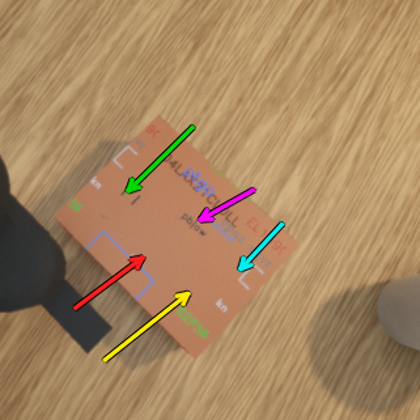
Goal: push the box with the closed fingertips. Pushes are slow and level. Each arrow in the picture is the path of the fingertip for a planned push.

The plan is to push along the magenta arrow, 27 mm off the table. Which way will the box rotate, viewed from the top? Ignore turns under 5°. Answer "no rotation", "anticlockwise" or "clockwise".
no rotation
